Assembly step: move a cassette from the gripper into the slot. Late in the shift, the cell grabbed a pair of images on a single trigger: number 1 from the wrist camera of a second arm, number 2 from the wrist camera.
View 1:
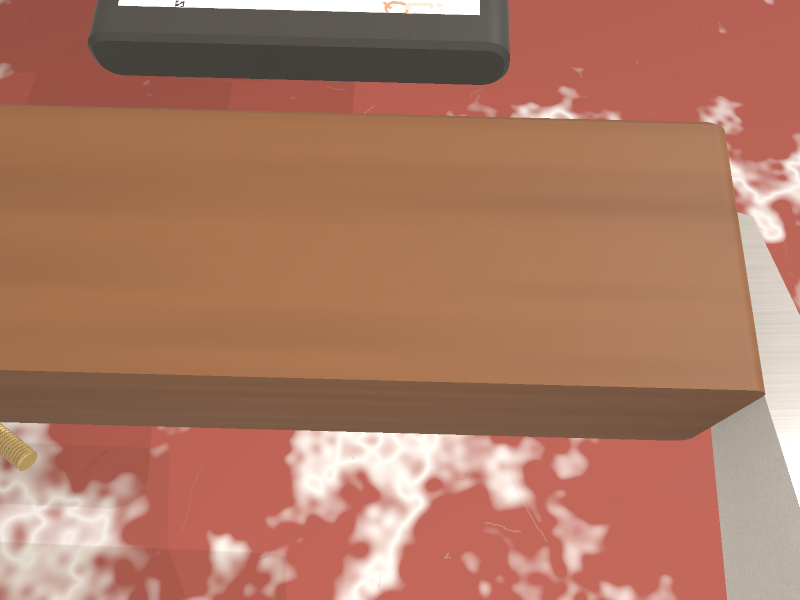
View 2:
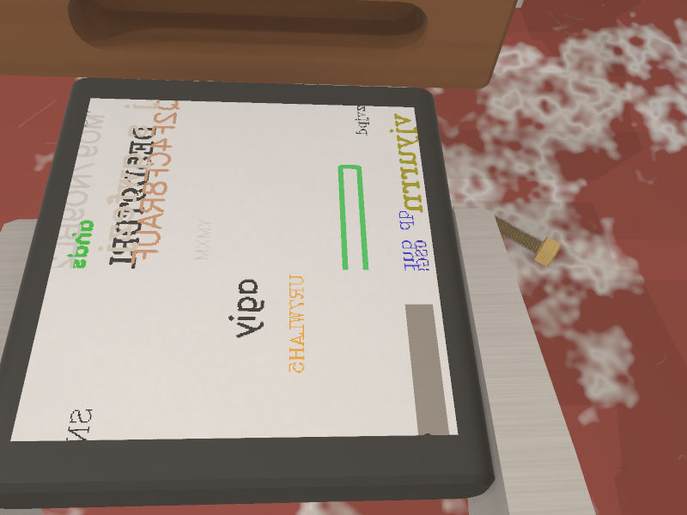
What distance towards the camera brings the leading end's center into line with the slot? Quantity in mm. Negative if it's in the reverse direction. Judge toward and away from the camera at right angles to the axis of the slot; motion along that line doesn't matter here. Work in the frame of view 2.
1
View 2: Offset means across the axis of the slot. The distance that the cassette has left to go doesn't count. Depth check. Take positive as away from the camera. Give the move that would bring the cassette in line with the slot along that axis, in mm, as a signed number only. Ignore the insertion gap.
-1
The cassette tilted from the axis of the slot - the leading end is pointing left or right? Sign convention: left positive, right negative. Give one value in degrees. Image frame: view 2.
0
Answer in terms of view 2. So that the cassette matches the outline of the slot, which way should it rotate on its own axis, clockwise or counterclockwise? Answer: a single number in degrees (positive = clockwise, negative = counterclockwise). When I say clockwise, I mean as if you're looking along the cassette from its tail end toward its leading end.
0
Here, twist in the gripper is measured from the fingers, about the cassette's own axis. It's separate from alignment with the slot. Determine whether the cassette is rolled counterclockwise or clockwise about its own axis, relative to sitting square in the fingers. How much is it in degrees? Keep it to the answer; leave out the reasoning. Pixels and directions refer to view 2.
clockwise, 4°
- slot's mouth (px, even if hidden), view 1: (298, 157)
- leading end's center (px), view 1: (299, 63)
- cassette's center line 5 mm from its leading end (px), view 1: (302, 33)
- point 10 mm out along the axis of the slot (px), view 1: (304, 90)
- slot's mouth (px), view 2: (252, 27)
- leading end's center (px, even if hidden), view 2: (257, 100)
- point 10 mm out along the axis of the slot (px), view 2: (250, 68)
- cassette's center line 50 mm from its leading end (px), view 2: (244, 409)
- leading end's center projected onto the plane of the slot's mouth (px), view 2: (260, 34)
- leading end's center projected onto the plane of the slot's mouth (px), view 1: (290, 163)
